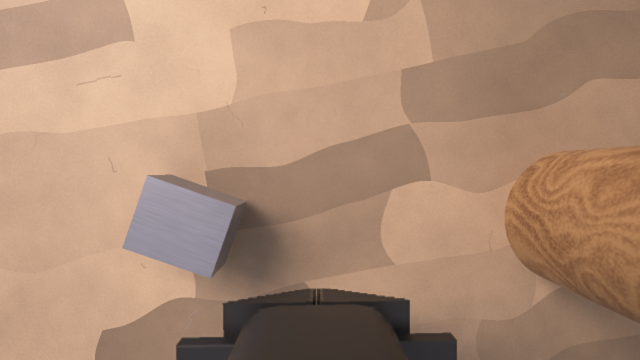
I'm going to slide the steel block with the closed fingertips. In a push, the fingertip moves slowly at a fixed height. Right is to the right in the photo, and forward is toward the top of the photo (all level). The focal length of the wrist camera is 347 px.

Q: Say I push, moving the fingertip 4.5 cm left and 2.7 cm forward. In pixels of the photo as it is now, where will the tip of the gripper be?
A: [216, 240]

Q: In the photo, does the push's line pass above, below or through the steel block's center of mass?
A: Through it

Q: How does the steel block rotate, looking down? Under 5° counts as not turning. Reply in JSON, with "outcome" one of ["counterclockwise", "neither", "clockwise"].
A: {"outcome": "neither"}
